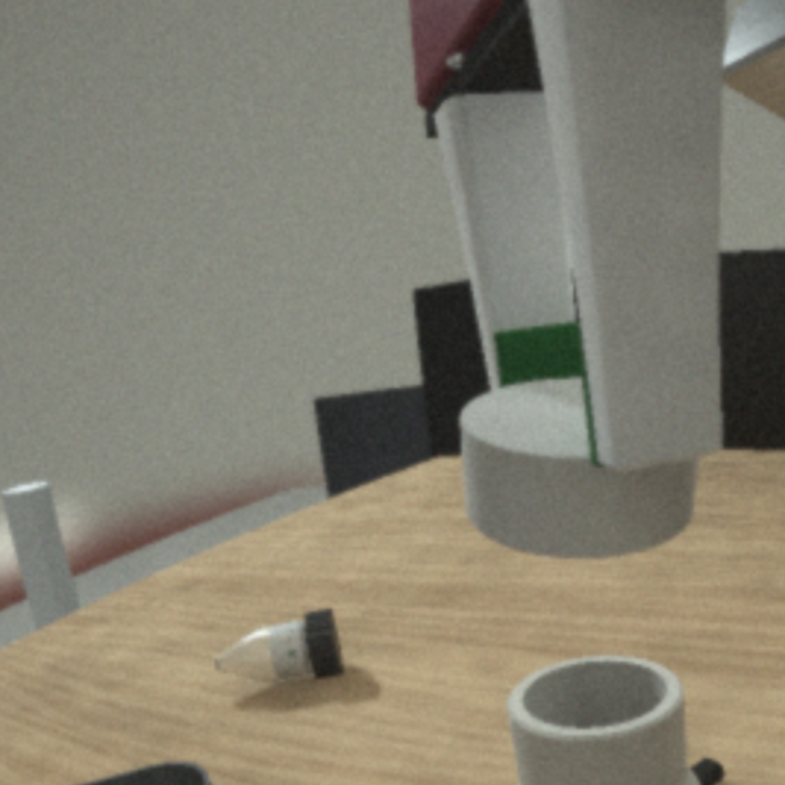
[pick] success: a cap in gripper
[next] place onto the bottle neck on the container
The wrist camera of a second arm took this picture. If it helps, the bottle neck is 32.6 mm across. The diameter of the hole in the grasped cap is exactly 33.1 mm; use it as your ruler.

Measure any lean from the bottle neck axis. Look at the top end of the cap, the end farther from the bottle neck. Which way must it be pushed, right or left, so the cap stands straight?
Left

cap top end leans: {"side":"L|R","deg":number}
{"side":"R","deg":5}

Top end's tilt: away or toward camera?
toward

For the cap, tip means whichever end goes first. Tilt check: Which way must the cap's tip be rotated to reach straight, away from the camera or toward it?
The tip must be rotated 13° toward the camera.

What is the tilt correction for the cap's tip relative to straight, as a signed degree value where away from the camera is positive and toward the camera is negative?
-13°
